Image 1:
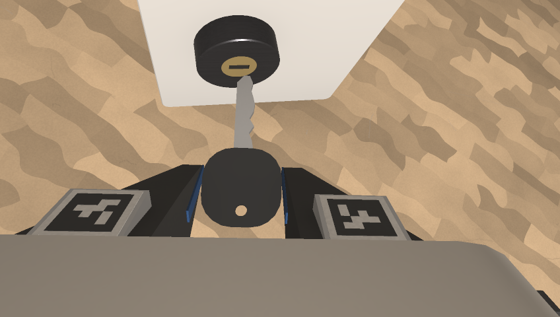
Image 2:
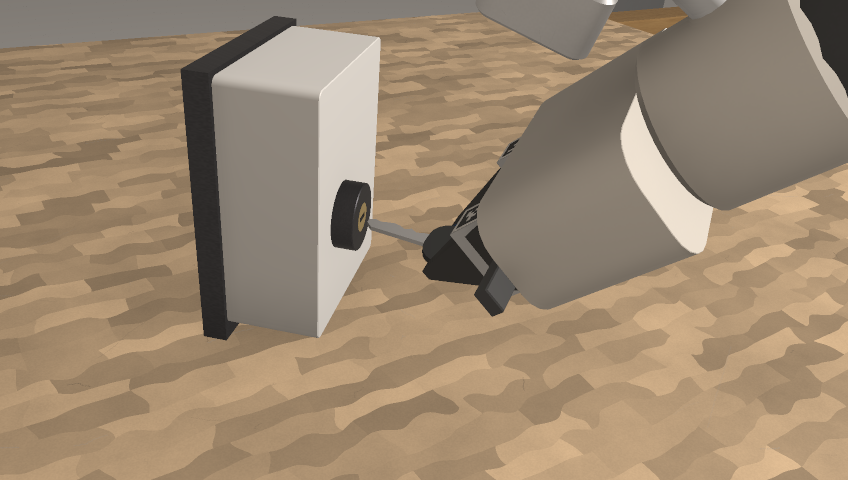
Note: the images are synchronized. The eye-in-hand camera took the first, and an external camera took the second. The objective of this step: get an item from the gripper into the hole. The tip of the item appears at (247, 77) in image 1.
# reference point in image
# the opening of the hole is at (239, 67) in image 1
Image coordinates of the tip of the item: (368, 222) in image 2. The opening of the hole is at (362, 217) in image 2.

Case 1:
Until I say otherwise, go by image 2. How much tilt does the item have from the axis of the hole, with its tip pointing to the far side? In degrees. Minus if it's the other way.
+8
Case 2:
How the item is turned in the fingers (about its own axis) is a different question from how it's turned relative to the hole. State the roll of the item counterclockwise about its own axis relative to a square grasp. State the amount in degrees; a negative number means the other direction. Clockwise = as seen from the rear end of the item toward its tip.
0
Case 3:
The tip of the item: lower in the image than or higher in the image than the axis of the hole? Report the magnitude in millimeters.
Lower, 2 mm
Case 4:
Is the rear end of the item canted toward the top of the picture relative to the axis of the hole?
No
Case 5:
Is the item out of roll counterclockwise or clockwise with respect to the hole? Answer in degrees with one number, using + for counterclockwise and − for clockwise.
+9
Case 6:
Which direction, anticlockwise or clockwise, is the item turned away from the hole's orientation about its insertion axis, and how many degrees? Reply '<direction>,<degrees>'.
anticlockwise,9
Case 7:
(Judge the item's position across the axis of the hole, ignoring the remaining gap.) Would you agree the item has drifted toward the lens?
No
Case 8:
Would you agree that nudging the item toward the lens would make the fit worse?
No
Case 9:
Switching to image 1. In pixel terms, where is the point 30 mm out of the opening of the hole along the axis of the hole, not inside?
(251, 142)
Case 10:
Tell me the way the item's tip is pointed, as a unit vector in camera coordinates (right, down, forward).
[0.01, -0.96, 0.28]
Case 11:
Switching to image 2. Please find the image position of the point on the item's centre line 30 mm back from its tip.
(429, 240)
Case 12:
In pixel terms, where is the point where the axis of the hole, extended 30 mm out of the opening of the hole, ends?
(427, 228)
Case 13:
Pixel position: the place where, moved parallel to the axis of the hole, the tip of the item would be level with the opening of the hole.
(363, 221)
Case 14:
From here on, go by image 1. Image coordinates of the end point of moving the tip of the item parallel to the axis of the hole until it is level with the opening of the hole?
(246, 72)
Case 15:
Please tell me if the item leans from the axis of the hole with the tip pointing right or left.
Right
